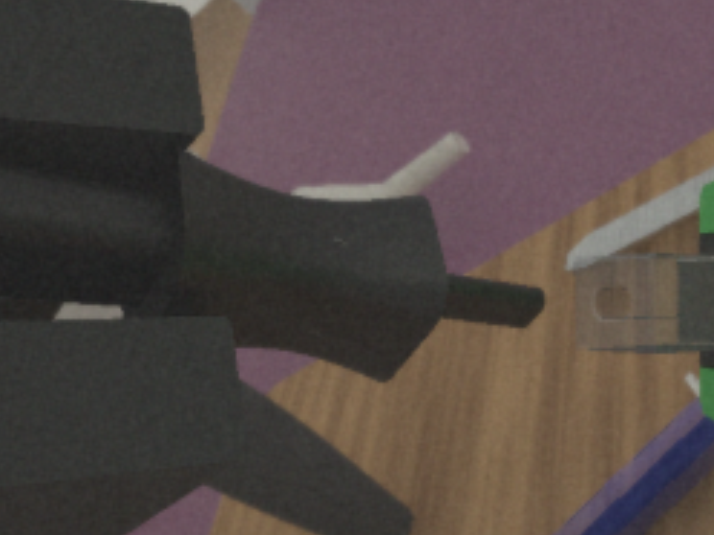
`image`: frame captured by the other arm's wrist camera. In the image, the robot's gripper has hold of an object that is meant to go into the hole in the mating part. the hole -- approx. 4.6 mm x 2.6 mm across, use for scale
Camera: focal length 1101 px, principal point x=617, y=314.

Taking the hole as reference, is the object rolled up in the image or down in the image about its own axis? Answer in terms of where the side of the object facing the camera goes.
up

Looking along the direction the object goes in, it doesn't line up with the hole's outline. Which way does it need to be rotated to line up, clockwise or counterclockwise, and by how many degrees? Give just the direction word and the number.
clockwise 35

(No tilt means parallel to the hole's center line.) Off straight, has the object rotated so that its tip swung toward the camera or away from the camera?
Toward the camera

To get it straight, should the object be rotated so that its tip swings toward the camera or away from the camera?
Away from the camera

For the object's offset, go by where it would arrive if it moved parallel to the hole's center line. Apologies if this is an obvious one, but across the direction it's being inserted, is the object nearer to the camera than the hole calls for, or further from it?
nearer

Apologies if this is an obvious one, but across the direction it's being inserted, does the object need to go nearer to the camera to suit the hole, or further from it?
further

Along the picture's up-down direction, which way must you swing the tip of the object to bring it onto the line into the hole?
Upward
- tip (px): x=532, y=308
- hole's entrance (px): x=610, y=303
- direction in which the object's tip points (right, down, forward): [0.78, 0.12, 0.62]
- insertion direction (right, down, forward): [0.75, -0.02, 0.66]
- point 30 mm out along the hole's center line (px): x=249, y=312

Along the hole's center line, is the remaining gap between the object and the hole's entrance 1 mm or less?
no
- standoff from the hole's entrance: 8.8 mm
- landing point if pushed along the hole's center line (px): x=620, y=306
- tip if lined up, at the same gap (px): x=522, y=305
